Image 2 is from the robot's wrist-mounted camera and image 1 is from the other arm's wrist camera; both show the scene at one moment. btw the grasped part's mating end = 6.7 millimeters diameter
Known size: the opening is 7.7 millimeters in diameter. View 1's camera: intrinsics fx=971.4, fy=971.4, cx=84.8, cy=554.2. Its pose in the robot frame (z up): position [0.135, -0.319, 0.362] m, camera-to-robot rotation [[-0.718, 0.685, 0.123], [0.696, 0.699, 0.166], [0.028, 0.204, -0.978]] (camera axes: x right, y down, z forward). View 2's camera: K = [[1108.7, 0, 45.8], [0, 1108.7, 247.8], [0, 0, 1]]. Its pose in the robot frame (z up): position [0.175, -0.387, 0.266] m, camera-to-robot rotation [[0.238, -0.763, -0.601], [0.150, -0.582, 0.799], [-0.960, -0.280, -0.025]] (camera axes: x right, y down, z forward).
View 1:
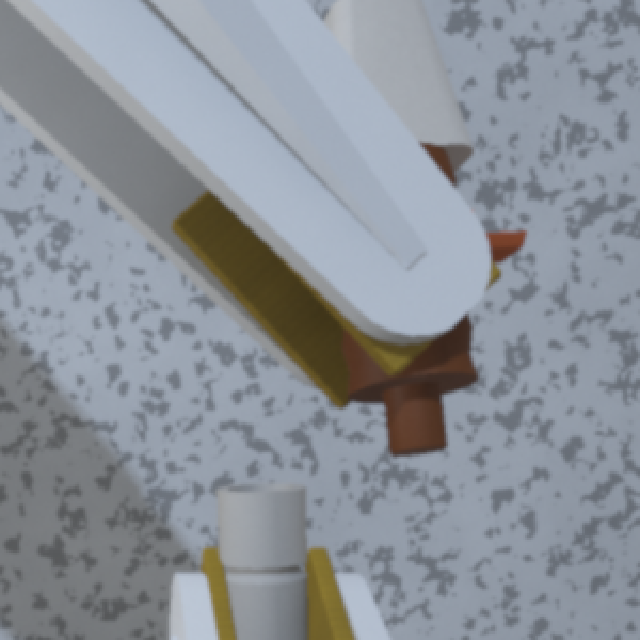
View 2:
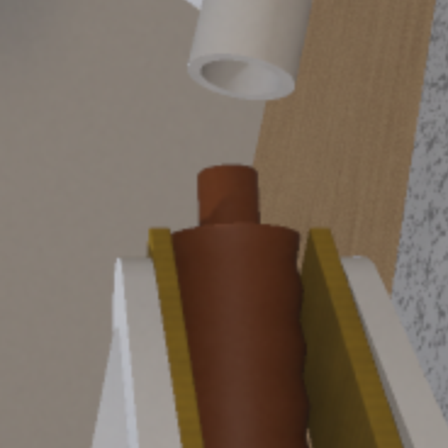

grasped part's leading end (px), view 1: x=418, y=451
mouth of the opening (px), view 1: x=260, y=487
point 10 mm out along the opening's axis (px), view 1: x=258, y=401
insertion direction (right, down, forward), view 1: [0.06, 0.98, 0.17]
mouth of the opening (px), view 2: x=240, y=77
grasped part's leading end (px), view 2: x=227, y=172
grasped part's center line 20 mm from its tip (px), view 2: x=234, y=351
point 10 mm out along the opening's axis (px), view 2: x=219, y=177
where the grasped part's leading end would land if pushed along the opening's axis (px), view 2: x=232, y=149
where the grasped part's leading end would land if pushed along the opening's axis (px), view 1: x=418, y=474
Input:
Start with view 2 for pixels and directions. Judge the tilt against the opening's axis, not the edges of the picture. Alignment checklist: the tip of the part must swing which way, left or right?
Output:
right
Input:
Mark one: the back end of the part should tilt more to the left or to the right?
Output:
left
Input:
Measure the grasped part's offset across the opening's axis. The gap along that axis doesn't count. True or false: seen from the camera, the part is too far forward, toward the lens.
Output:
False
